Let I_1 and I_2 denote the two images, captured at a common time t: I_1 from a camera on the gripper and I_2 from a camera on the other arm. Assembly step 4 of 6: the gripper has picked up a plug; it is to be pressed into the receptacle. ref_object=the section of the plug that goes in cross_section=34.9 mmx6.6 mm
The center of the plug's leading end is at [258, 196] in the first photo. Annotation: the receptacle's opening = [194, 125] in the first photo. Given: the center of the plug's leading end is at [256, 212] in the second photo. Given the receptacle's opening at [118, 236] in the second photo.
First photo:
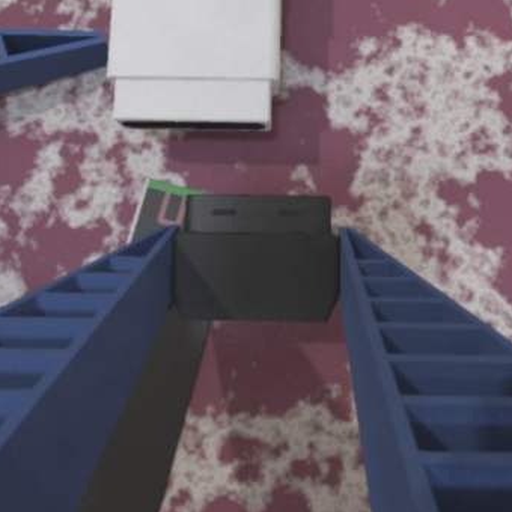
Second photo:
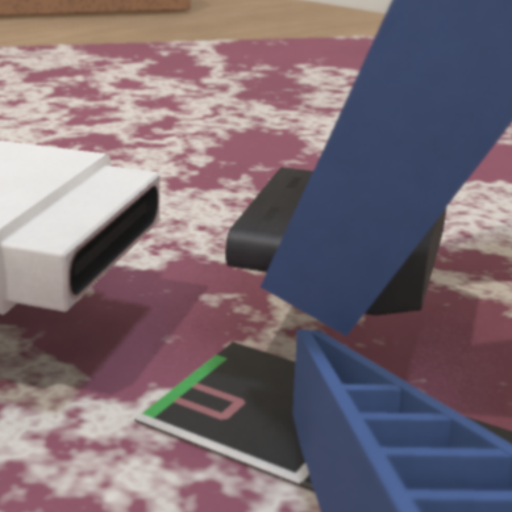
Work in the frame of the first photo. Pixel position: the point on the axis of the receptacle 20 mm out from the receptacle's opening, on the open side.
[190, 205]
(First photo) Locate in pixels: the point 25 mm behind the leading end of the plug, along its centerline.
[256, 302]
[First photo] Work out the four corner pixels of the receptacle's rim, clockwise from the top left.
[119, 120], [264, 122], [265, 130], [127, 128]
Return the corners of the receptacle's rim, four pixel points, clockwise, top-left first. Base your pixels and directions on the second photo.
[68, 257], [158, 180], [157, 218], [70, 302]
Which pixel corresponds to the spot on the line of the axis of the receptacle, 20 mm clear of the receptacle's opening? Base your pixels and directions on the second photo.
[242, 255]
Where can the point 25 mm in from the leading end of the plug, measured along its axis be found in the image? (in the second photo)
[411, 234]
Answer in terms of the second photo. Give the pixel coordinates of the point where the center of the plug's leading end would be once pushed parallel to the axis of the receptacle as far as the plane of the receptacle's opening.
[155, 199]
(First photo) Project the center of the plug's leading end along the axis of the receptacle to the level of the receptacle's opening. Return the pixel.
[260, 125]
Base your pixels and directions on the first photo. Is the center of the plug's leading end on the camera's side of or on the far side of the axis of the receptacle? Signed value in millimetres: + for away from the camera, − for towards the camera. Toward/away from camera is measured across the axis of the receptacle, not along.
-2.5
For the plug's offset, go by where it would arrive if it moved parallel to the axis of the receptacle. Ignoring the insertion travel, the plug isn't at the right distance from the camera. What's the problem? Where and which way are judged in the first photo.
It's too close to the camera.
